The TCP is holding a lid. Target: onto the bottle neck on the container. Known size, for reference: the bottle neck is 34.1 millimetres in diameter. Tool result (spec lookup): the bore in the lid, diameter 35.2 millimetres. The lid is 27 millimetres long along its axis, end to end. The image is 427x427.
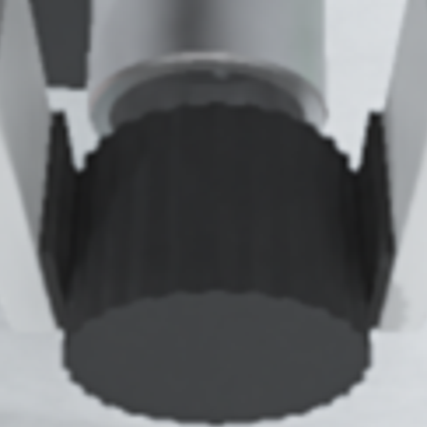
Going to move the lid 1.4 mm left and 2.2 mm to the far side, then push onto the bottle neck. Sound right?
Not yet. That move goes the wrong way. Swing the lid's tail end 9 degrees to the far side, pivoting on its leading end. Move the lid 1.4 mm left and 2.2 mm to the near side. Then slide it straight on.
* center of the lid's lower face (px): (216, 191)
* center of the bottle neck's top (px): (207, 123)
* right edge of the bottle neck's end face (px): (323, 124)
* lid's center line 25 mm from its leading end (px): (216, 352)
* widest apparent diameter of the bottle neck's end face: 232 px
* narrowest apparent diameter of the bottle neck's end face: 115 px
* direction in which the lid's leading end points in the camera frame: [0.00, -0.85, 0.52]
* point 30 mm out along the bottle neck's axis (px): (204, 324)
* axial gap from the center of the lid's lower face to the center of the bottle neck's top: 9.6 mm
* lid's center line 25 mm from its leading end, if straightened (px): (215, 363)
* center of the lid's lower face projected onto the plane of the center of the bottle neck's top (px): (217, 130)
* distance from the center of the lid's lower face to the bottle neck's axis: 2.6 mm
